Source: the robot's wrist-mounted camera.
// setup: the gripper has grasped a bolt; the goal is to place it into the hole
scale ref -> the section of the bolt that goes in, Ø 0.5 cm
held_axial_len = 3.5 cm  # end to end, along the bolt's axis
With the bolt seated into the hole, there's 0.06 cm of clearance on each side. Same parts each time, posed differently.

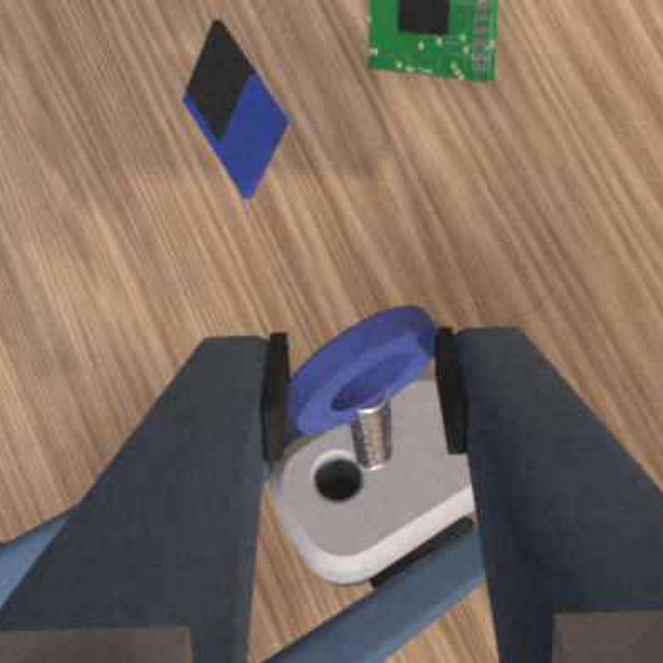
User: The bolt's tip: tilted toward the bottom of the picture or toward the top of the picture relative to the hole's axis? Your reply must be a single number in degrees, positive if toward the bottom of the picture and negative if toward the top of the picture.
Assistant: 2.8
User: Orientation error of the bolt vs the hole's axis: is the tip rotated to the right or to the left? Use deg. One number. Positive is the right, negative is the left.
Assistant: 1.8

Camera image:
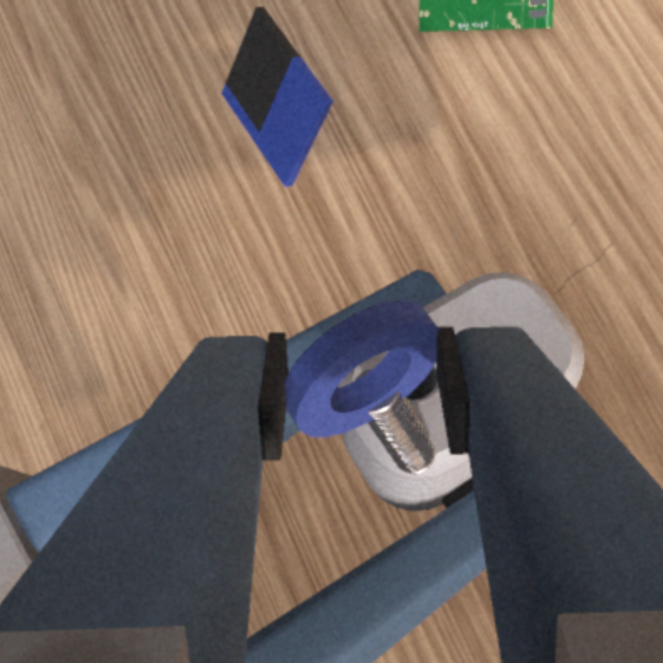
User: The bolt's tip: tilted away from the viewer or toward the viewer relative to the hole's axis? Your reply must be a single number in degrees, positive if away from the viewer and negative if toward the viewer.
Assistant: 1.9
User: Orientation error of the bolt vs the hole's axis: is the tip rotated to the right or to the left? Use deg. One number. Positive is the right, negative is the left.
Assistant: 12.0

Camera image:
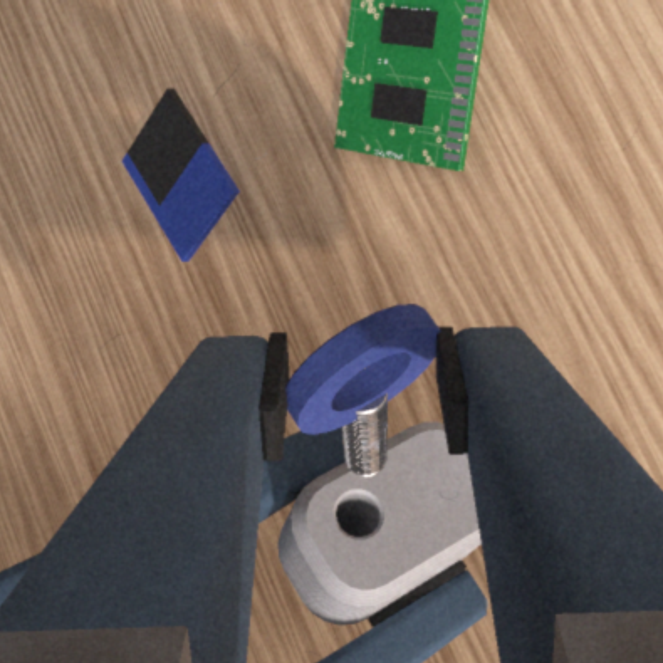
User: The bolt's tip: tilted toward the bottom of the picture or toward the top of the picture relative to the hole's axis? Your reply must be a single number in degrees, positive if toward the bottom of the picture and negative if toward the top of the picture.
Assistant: 0.0
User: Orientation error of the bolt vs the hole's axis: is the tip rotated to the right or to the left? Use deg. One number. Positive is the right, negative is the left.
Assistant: 11.5

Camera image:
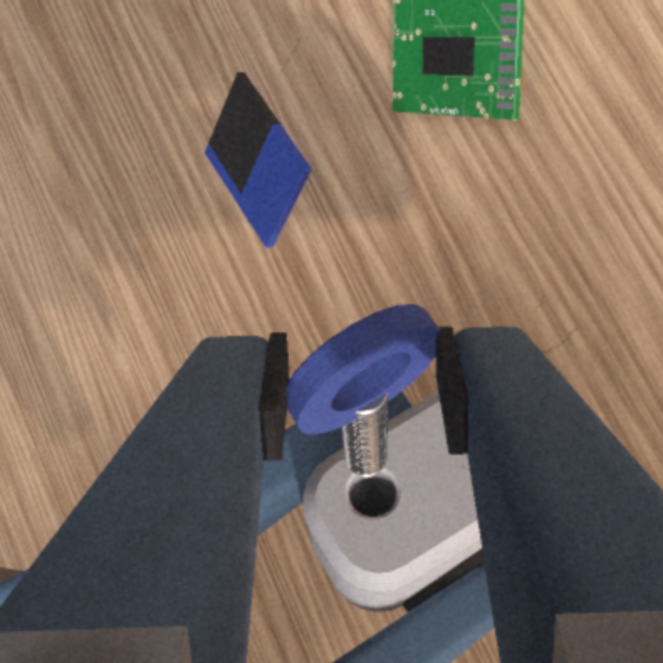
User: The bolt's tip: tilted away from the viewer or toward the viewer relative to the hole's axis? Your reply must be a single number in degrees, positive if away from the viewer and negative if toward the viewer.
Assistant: -0.4
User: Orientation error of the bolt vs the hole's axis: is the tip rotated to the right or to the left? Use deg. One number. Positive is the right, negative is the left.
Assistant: 0.0
